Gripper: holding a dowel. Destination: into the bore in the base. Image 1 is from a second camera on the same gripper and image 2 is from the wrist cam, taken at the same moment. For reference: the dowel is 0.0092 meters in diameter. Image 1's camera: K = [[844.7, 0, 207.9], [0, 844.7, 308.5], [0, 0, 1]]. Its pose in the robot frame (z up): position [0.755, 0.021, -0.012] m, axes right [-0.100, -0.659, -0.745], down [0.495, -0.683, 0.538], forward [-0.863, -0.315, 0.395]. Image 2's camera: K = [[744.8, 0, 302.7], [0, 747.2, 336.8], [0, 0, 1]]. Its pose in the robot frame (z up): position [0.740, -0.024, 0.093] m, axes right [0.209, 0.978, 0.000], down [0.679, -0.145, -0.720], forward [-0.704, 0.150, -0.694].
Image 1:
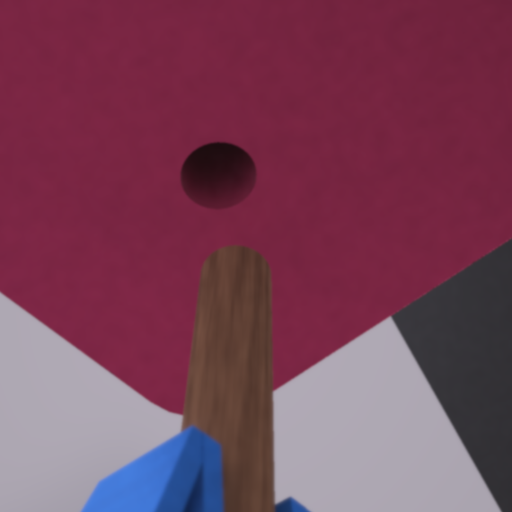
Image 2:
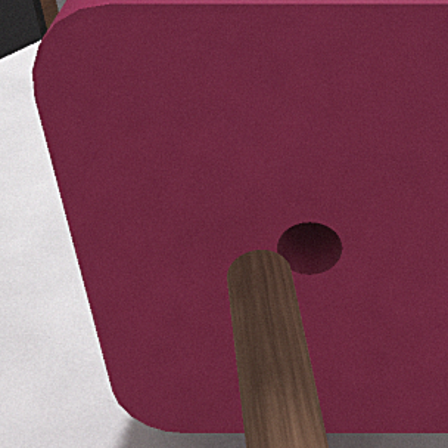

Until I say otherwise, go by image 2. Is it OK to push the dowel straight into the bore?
No. Tilt the dowel's tail end 8° left, pivoting on its tip. Move the dowel 7.5 mm right and 3.8 mm to the far side. Then guide it straight in.
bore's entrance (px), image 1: [218, 176]
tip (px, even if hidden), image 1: [236, 272]
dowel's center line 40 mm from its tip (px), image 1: [224, 493]
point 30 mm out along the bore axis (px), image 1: [232, 318]
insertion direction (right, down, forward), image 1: [-0.04, -0.63, 0.78]
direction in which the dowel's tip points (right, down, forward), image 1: [0.06, -0.54, 0.84]
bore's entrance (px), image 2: [309, 249]
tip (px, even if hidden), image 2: [258, 271]
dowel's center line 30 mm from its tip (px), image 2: [285, 436]
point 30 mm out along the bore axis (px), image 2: [311, 392]
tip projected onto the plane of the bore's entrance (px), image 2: [261, 227]
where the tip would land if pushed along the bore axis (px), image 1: [231, 227]

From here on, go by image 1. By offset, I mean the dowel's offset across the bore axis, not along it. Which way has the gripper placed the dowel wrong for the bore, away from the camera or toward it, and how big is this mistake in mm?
Away from the camera, 8.4 mm.
